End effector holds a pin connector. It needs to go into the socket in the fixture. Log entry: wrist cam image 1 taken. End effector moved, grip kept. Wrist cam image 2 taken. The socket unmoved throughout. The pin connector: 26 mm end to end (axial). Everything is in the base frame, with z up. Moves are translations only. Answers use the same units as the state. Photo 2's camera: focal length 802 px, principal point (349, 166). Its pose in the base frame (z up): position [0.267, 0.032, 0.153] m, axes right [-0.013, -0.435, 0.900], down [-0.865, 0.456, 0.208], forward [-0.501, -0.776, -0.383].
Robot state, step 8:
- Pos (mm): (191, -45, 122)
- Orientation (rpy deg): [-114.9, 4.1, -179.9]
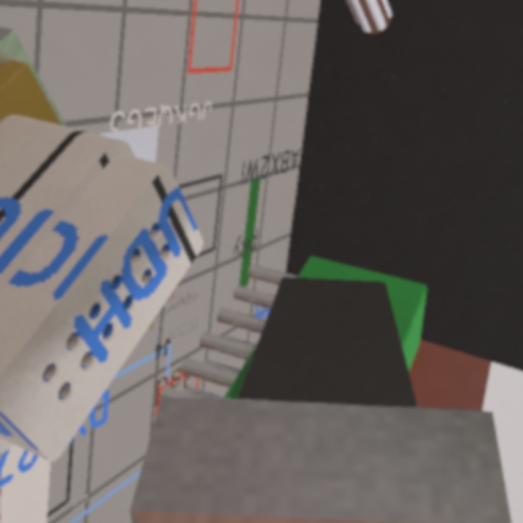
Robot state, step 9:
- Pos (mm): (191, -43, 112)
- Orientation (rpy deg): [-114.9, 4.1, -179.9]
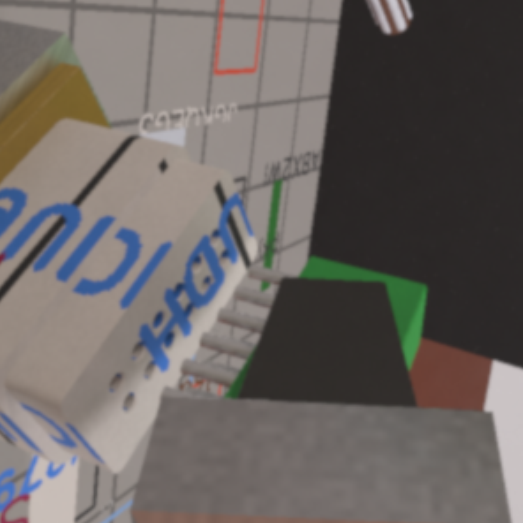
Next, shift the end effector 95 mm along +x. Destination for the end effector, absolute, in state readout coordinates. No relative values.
(286, -43, 112)

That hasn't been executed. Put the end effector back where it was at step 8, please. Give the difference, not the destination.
(0, -2, 10)
